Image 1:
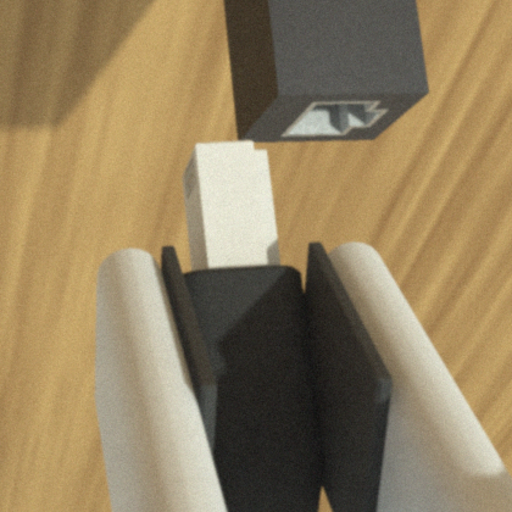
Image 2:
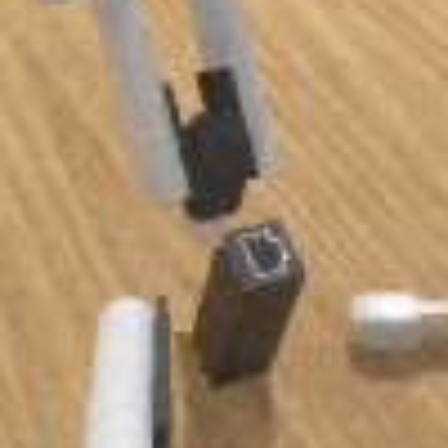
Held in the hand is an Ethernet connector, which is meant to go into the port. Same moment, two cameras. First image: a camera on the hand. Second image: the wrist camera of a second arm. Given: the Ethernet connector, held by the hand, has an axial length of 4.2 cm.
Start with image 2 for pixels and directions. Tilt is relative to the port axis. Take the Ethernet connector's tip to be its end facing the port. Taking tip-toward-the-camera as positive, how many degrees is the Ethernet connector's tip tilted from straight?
2 degrees
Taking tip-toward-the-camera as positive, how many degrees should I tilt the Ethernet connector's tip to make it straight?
-2 degrees
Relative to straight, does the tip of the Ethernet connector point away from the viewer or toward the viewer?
toward
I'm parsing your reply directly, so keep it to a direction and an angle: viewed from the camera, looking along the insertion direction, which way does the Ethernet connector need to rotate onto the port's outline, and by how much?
clockwise 4°
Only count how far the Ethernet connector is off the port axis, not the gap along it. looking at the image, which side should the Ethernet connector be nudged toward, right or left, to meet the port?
right
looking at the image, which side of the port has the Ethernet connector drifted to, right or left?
left
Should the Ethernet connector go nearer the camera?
No
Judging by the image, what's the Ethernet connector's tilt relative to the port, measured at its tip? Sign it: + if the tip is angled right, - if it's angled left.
2°
